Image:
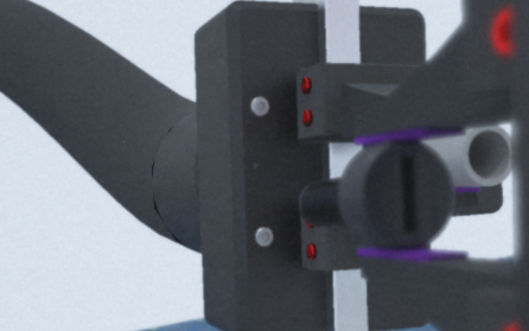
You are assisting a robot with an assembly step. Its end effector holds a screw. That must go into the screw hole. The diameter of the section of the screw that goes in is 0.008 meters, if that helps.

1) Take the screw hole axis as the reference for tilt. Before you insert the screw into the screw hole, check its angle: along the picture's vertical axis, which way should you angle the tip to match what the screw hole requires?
Up

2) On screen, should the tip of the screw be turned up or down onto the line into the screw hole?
up

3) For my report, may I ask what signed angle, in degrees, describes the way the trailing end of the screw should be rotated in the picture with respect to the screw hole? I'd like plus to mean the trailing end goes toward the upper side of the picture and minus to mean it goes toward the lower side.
-2°

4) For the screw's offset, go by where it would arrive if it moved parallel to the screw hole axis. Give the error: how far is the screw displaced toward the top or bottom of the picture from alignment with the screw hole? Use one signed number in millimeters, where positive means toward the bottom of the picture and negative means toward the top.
+6.7 mm

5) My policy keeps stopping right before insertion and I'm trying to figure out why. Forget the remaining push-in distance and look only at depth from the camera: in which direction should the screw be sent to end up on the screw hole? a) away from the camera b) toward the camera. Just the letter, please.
a
